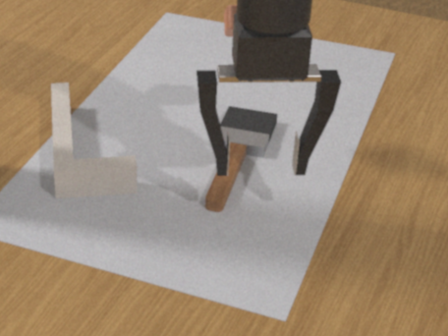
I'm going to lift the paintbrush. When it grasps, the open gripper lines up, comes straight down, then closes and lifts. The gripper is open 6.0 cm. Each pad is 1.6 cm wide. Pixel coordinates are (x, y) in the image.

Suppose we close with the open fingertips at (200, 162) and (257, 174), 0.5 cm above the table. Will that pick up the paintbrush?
Yes
